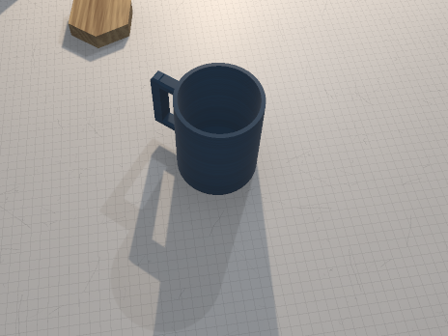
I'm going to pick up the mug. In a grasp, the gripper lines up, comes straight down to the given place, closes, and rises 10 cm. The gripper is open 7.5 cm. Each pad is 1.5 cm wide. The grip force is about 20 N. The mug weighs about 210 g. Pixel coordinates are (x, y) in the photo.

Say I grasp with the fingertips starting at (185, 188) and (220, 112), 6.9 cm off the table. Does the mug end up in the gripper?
Yes.
